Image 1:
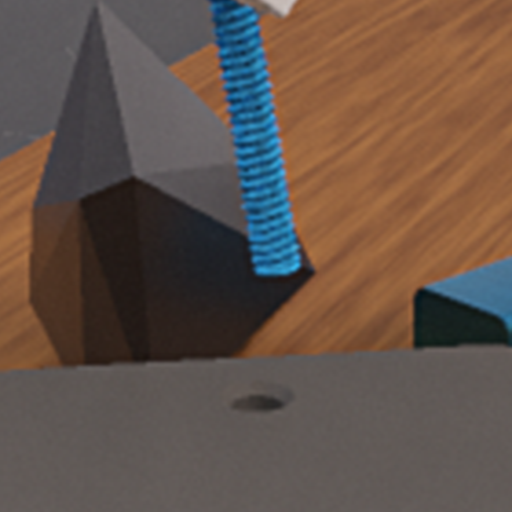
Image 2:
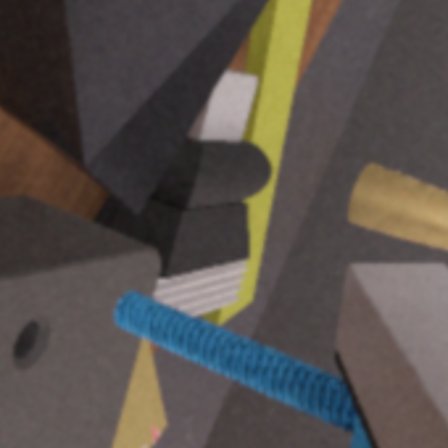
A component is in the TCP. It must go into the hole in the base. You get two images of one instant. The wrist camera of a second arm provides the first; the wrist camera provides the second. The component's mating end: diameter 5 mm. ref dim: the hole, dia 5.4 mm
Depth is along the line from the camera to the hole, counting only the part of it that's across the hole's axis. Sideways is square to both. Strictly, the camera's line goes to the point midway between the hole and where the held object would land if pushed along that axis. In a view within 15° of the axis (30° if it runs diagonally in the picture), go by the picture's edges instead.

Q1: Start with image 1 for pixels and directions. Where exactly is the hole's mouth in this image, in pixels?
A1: [256, 396]

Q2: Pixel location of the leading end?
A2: [278, 269]

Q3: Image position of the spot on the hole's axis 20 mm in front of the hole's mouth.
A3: [255, 209]

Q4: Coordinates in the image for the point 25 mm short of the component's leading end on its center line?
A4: [237, 29]

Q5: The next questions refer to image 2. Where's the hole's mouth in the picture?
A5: [32, 343]

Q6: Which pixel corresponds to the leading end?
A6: [126, 308]

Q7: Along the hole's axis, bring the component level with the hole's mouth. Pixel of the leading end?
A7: [61, 278]

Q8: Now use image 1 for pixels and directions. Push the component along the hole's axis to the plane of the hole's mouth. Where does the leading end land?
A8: [278, 361]

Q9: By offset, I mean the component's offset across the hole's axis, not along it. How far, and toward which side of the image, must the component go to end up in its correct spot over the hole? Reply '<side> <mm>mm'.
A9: left 2mm

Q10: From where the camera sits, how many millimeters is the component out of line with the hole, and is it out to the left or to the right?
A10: 2 mm, to the right

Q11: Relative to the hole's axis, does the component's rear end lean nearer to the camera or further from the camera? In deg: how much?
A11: further, 4°

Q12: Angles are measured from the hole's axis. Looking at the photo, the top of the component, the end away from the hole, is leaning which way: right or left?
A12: left

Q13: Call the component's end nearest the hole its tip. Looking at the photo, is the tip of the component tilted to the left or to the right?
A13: To the right.

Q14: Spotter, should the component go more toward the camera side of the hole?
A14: Yes

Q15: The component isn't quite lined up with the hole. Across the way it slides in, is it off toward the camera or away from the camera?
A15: away
